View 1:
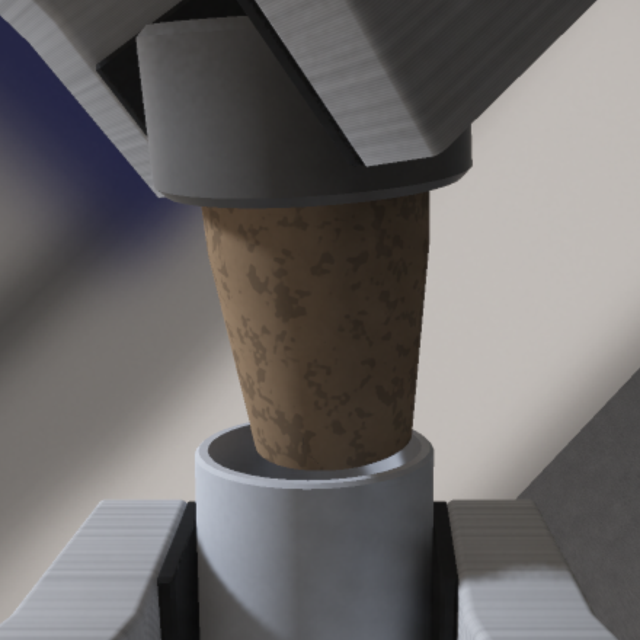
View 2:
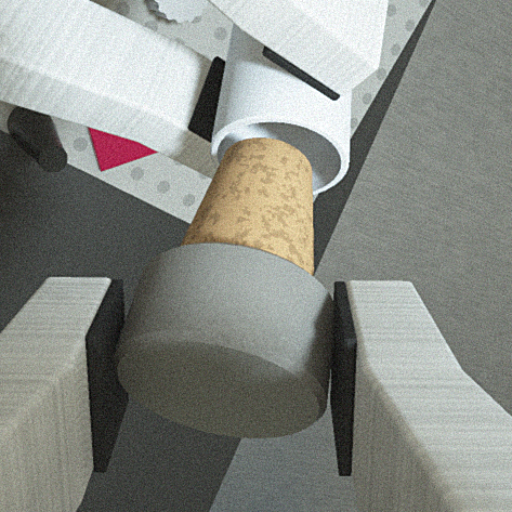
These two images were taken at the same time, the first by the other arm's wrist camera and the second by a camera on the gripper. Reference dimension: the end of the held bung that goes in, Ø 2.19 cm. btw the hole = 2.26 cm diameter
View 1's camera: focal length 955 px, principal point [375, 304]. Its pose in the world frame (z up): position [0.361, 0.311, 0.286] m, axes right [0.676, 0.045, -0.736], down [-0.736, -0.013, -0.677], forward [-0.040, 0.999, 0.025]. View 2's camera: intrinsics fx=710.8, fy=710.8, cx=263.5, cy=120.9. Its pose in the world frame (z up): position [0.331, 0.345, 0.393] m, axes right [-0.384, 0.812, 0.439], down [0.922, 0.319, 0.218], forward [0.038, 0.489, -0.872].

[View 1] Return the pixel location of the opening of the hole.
[315, 445]

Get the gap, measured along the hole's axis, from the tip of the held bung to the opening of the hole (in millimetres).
1.2 mm

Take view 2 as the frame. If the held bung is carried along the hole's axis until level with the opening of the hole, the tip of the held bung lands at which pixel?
[267, 163]

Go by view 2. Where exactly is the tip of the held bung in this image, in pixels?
[267, 169]

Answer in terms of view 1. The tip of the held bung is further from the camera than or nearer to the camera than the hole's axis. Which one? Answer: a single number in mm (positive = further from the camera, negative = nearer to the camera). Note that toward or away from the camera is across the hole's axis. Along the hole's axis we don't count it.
-1.1

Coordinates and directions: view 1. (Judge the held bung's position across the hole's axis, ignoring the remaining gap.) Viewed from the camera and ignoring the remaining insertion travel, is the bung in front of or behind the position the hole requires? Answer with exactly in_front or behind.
in_front

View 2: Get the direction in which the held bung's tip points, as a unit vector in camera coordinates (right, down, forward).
[0.17, -0.70, 0.70]

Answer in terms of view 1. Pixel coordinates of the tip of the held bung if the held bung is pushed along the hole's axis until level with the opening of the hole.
[334, 447]

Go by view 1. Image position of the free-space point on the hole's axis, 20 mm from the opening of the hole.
[313, 257]

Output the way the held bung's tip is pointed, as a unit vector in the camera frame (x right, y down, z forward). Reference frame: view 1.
[0.06, 0.96, 0.27]

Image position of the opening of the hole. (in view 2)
[278, 160]

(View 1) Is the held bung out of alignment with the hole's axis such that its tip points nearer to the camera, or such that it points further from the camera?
Further

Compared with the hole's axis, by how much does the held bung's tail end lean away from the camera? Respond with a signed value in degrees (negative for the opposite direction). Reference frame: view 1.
-7

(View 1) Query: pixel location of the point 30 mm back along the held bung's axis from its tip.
[312, 149]

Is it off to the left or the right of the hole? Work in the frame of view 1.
right

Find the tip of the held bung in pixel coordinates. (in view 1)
[333, 436]

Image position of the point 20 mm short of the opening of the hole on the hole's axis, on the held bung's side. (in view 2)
[267, 260]

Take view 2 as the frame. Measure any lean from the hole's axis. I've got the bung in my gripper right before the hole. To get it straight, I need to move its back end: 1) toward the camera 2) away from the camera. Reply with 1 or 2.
2

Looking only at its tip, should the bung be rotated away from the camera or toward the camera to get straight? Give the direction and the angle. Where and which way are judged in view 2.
Toward the camera, 6°
